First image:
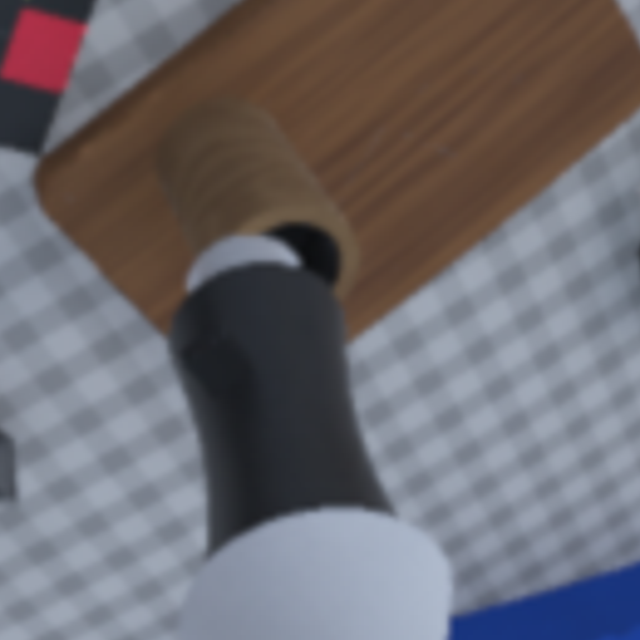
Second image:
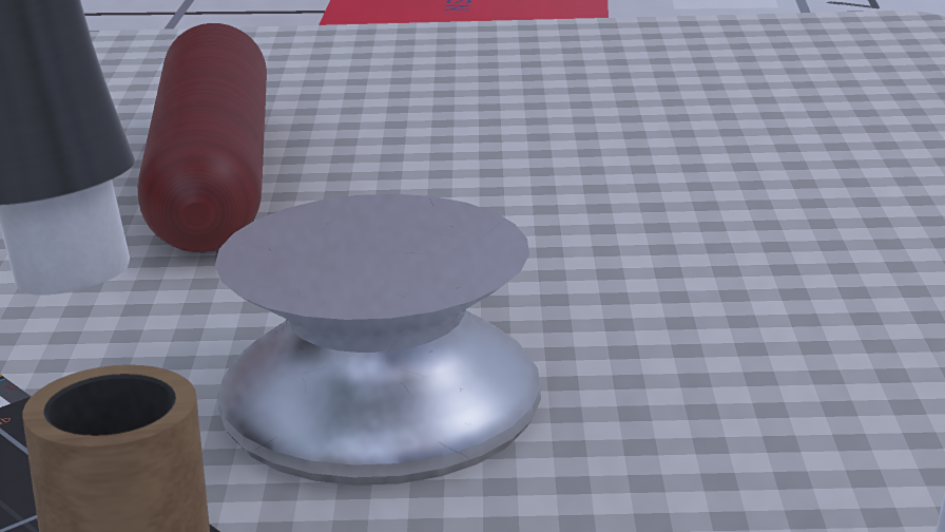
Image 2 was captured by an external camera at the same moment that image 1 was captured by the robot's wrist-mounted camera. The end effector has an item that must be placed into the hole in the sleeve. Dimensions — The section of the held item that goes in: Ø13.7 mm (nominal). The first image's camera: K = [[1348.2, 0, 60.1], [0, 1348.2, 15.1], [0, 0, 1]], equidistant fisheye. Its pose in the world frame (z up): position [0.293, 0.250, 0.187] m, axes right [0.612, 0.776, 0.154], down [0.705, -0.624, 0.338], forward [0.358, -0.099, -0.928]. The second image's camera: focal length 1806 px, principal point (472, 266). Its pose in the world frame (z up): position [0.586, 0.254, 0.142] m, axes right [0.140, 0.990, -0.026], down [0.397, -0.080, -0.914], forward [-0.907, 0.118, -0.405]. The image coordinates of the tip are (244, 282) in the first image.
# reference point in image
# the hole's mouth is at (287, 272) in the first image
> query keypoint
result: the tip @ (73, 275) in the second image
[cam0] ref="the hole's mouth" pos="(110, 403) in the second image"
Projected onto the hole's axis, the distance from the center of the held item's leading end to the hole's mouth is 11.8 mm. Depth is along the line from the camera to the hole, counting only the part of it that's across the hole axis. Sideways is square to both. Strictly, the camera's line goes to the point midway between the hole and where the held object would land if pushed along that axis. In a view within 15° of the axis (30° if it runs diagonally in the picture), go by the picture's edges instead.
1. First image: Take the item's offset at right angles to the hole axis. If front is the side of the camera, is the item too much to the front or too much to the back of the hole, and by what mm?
Too much to the front, 10 mm.

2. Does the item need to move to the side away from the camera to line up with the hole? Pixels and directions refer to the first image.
Yes

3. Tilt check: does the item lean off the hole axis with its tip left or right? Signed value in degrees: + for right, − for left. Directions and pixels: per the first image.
8

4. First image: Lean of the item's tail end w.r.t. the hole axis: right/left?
left

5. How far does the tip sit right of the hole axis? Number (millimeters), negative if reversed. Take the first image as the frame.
-5

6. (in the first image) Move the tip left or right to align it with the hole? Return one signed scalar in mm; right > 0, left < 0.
5

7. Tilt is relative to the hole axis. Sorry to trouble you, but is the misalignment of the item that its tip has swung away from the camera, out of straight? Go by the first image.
Yes

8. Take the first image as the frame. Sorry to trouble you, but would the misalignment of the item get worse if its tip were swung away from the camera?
Yes
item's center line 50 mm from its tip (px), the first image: (308, 568)
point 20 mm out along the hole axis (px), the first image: (337, 356)
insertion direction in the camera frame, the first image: [-0.15, -0.34, 0.93]
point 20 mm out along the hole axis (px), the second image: (91, 245)
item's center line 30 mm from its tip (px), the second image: (14, 28)
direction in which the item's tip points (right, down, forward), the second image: [0.16, 0.94, 0.32]
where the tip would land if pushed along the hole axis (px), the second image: (85, 363)
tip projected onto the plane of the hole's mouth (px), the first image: (219, 235)

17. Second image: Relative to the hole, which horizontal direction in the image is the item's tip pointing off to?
Right

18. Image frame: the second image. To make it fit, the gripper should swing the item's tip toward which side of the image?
Left
